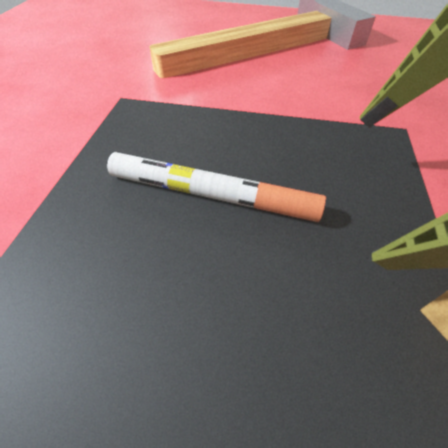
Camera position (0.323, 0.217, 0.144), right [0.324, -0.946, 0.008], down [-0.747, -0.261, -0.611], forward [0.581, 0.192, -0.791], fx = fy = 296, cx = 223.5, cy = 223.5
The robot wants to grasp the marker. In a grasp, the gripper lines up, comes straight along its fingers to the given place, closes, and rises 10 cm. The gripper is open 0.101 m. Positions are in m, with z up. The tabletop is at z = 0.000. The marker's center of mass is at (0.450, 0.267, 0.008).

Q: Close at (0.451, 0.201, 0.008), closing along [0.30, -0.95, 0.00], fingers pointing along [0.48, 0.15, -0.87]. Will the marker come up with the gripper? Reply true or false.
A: false
